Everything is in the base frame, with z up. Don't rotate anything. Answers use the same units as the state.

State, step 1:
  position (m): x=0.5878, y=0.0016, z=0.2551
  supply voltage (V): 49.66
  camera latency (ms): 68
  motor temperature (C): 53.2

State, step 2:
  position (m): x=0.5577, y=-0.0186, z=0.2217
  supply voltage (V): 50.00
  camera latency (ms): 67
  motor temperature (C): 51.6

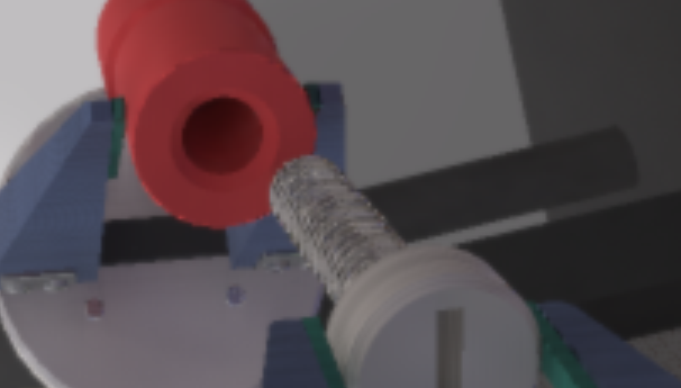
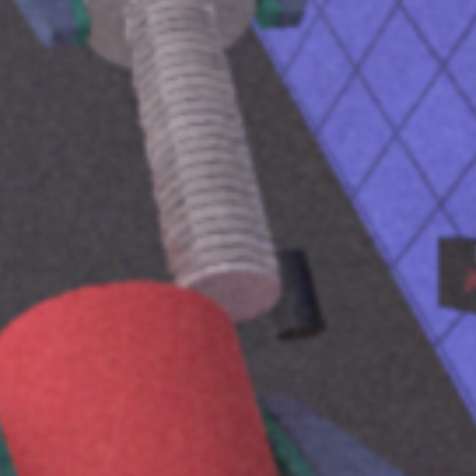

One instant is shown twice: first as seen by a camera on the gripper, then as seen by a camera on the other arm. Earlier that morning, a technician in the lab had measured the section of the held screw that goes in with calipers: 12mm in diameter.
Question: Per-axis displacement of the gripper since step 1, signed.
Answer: x=-0.0301, y=-0.0202, z=-0.0334
